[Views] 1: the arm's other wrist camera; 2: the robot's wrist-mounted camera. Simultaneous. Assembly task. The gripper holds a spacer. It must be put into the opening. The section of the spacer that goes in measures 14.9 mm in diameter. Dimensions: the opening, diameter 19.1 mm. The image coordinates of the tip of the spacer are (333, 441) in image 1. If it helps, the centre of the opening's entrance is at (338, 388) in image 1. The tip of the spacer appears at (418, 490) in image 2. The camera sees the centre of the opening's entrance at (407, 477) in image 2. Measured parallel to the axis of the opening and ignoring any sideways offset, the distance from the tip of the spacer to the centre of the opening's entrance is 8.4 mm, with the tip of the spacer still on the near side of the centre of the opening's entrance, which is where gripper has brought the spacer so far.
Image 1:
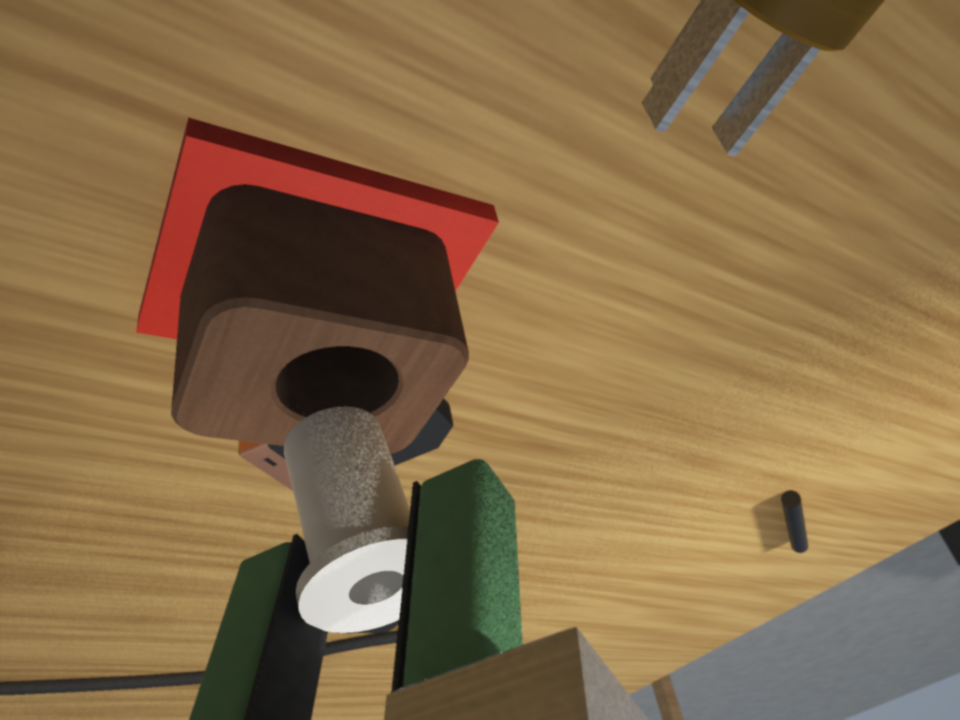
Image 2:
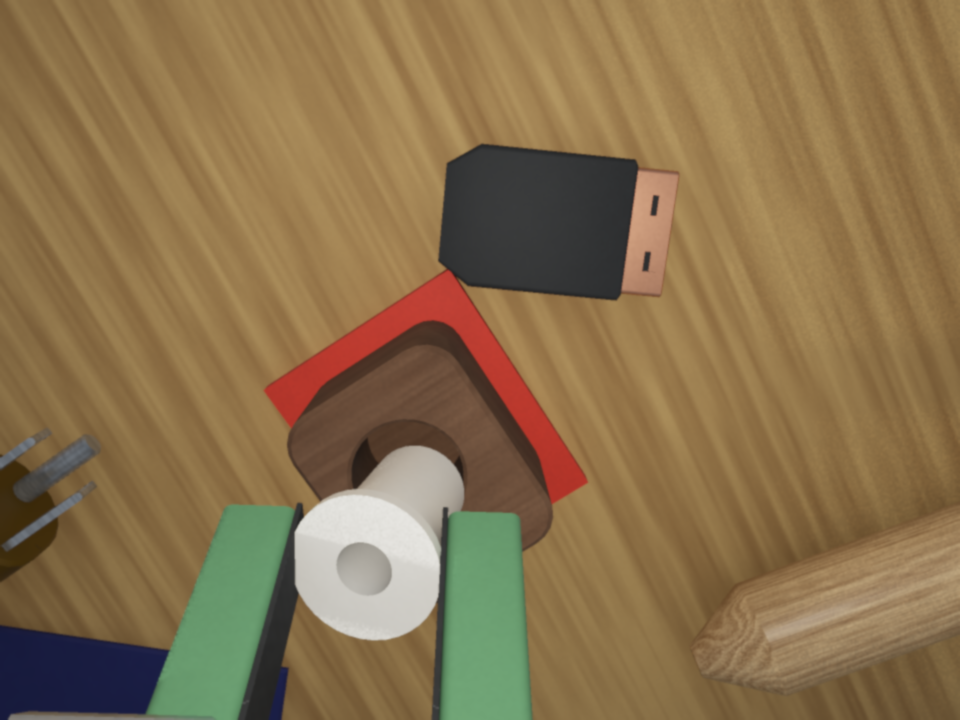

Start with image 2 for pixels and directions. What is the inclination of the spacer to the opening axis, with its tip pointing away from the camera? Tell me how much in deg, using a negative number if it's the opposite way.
-3
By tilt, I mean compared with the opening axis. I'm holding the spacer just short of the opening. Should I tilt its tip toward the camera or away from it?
Away from the camera.
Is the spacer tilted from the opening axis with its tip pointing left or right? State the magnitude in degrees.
right, 12 degrees
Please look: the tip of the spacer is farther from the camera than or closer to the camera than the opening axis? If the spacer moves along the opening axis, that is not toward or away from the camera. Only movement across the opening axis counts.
closer
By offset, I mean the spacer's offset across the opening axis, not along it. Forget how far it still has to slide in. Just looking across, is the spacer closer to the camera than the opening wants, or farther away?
closer
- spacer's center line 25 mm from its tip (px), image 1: (374, 580)
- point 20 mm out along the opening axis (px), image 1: (347, 500)
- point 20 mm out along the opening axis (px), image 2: (397, 527)
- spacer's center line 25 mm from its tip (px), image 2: (366, 565)
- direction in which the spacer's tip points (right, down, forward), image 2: [0.20, -0.23, 0.95]
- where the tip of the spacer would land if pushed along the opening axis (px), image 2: (421, 471)
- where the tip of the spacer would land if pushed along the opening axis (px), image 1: (330, 397)
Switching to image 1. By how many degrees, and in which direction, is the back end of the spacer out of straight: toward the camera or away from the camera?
8°, toward the camera
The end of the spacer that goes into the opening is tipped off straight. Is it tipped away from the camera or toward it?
away
